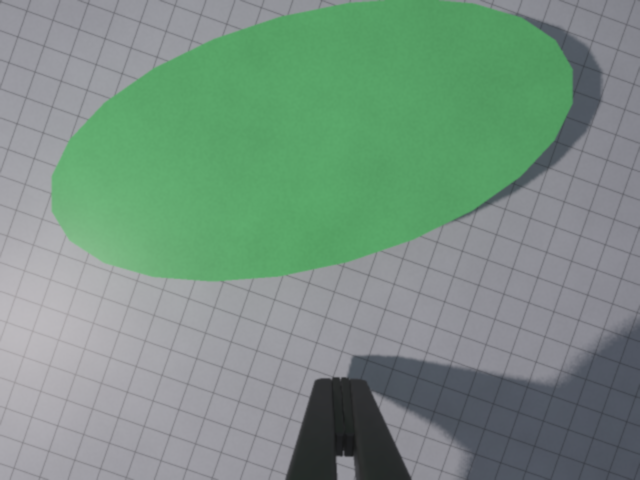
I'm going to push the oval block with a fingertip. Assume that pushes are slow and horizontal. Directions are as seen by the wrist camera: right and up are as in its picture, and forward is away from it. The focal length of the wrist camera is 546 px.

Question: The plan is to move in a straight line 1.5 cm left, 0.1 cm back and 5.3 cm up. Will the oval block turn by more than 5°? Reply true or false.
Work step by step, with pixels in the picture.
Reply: The push goes from (339, 387) to (288, 203).
In the picture, it goes mostly up.
The center of mass is at (313, 149).
The push's line passes left of the center of mass.
Pushing up, left of the center of mass, turns it clockwise.
Answer: true
